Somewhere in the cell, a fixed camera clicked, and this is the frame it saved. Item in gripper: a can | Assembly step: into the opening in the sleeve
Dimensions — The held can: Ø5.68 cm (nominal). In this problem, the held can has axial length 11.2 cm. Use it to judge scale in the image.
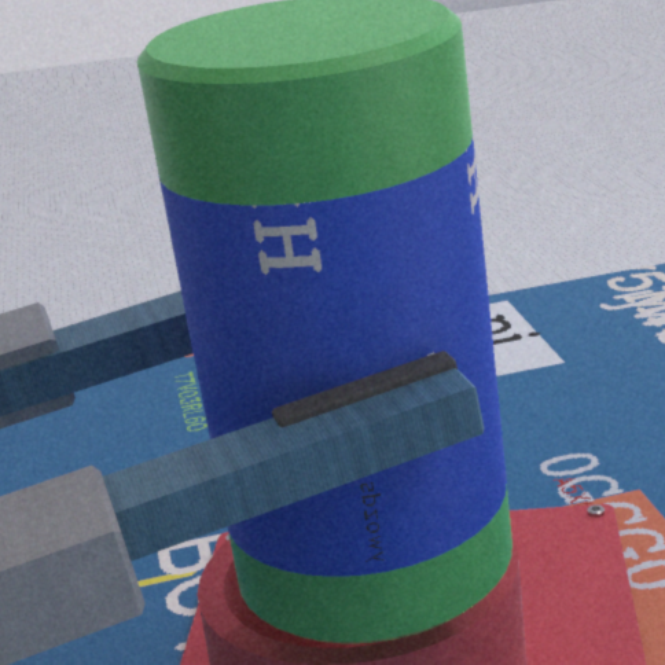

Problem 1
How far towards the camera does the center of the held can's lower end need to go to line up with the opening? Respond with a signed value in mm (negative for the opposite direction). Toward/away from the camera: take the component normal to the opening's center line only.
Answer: -21
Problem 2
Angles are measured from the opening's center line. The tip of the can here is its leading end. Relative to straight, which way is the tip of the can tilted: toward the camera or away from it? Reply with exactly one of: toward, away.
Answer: away
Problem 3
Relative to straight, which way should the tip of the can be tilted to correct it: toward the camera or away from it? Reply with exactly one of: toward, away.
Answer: toward
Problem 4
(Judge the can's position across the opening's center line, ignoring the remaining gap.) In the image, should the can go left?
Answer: Yes
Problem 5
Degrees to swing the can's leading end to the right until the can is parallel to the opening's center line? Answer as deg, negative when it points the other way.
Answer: -1.1
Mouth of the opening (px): (358, 567)
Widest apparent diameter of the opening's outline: 271 px
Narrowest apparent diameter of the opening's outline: 143 px
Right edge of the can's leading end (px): (501, 544)
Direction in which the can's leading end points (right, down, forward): [0.09, 0.91, 0.41]
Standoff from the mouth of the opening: 13 mm
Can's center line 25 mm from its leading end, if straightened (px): (363, 456)
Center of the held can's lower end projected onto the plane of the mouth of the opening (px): (383, 617)
